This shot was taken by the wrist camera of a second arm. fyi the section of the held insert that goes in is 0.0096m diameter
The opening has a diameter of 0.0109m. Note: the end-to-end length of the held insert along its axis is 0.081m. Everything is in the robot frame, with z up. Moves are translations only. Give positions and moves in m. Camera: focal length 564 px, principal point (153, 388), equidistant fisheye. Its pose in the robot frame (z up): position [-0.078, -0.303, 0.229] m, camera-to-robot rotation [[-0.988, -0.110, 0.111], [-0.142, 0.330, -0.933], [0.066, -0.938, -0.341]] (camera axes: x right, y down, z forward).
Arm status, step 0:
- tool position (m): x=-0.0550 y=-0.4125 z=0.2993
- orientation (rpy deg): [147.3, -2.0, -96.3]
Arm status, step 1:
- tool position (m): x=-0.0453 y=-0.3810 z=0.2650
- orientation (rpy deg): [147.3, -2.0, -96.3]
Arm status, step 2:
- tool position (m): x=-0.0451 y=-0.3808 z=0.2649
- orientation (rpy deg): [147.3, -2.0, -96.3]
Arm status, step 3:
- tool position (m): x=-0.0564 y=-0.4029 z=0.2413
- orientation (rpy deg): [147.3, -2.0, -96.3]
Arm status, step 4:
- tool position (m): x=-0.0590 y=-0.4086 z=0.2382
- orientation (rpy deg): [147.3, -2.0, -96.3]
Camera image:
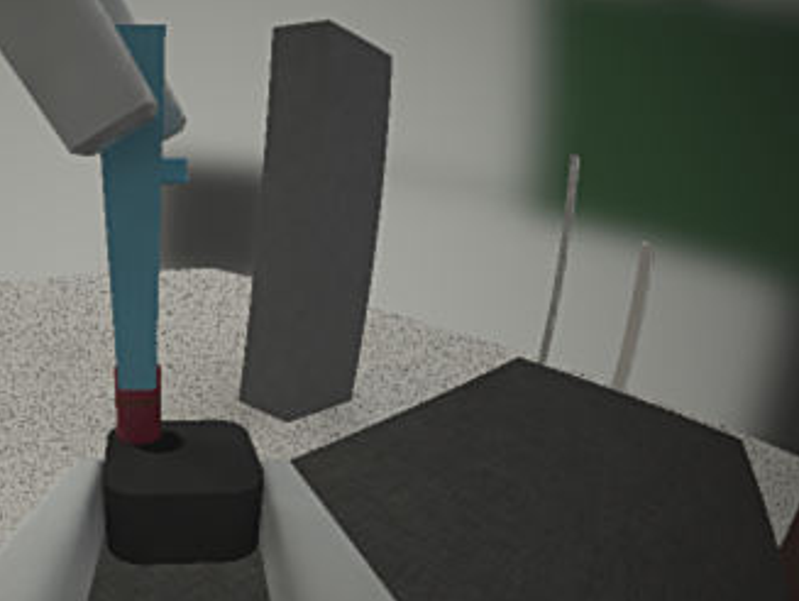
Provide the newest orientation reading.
[147.3, -2.0, -96.3]
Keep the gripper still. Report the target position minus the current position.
x=0.0000 y=0.0000 z=0.0000
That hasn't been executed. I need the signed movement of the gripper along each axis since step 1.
x=-0.0137 y=-0.0276 z=-0.0268
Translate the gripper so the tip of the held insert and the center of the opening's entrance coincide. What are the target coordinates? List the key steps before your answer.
Now at x=-0.0590 y=-0.4086 z=0.2382
Move by x=-0.0044 y=0.0007 z=-0.0005
x: -0.0590 - 0.0044 = -0.0634
y: -0.4086 + 0.0007 = -0.4079
z: 0.2382 - 0.0005 = 0.2377
=> x=-0.0634 y=-0.4079 z=0.2377
